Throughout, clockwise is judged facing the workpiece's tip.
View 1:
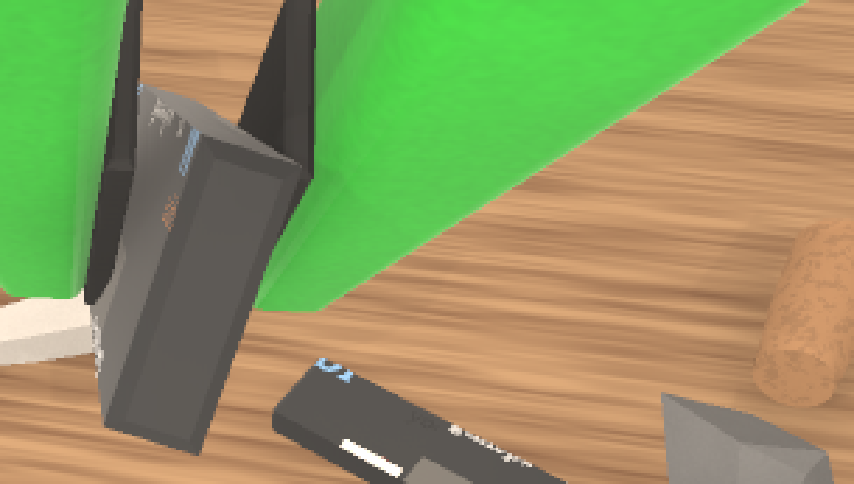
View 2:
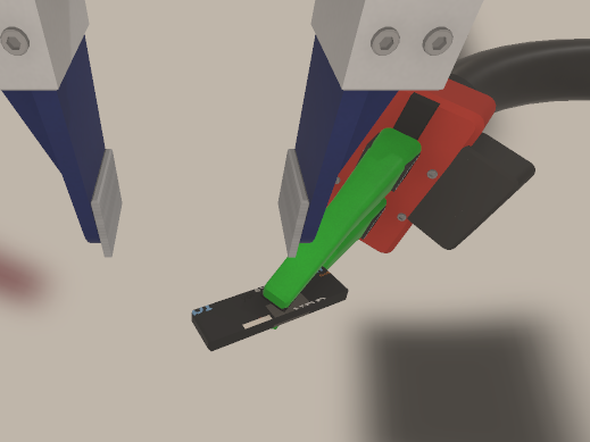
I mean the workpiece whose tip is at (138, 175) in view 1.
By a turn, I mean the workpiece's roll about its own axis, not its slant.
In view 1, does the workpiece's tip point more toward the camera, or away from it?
away
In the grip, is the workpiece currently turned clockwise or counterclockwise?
counterclockwise
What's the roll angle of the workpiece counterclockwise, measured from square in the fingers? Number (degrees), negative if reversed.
15
